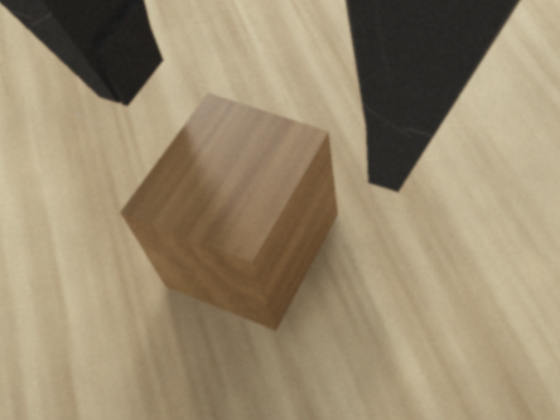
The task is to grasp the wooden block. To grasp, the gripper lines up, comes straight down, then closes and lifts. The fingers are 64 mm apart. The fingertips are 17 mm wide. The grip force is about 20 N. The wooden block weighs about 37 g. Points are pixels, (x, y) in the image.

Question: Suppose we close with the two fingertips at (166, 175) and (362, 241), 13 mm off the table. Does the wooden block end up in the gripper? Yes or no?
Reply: Yes
